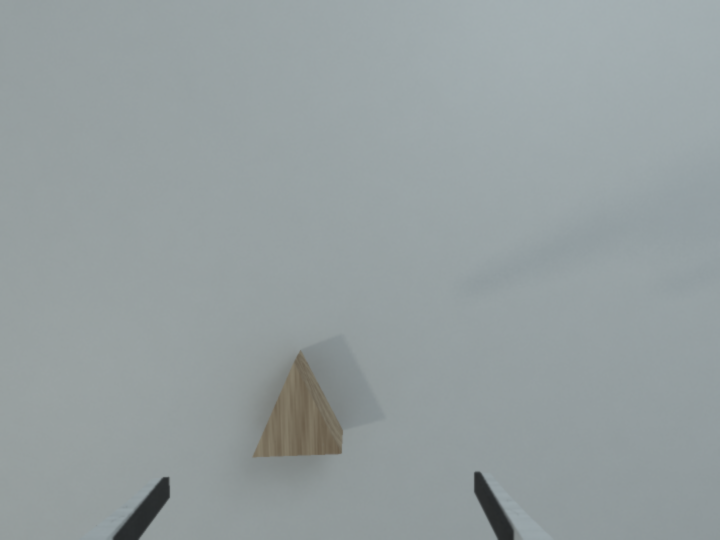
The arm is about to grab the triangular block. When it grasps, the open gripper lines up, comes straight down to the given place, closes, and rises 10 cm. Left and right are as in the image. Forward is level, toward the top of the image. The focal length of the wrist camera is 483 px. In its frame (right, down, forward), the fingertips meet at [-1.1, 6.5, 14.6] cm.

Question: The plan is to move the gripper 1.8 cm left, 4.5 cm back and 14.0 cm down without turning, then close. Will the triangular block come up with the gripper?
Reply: No.

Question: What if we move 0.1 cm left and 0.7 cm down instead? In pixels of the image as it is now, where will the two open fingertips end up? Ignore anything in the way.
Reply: [176, 475] and [465, 470]

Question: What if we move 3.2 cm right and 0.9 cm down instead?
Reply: [281, 472] and [566, 468]
